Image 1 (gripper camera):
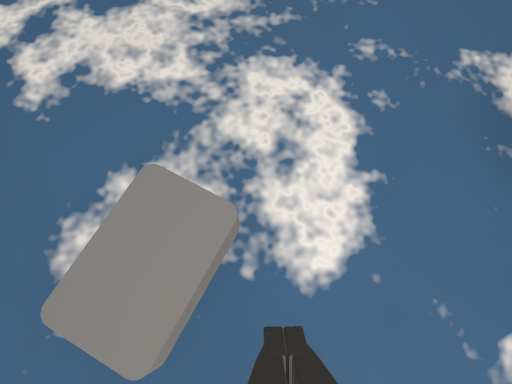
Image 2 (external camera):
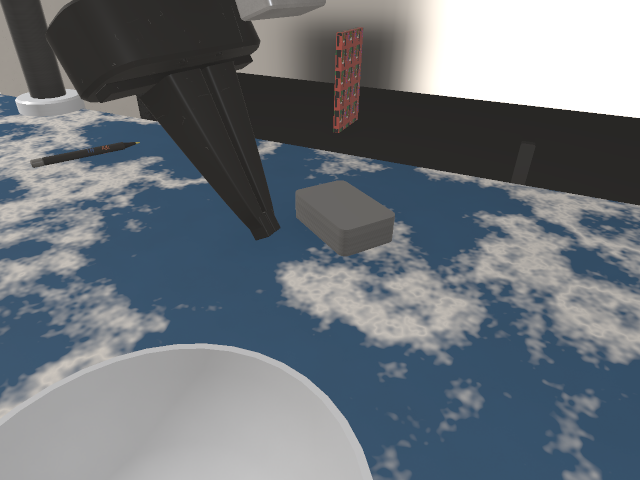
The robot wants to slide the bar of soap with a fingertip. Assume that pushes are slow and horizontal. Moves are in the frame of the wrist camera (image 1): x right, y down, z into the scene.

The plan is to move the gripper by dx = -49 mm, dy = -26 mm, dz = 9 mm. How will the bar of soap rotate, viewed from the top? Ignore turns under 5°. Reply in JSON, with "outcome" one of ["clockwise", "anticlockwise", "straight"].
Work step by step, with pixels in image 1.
The push goes from (282, 342) to (174, 276).
In image 1, it goes mostly left.
The center of mass is at (152, 263).
The push's line passes through the center of mass.
Pushing left, through the center of mass, slides it with almost no turn.
Answer: {"outcome": "straight"}

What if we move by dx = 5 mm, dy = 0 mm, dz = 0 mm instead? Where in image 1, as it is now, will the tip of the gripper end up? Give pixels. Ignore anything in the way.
(293, 342)

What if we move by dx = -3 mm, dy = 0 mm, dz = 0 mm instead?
(275, 342)
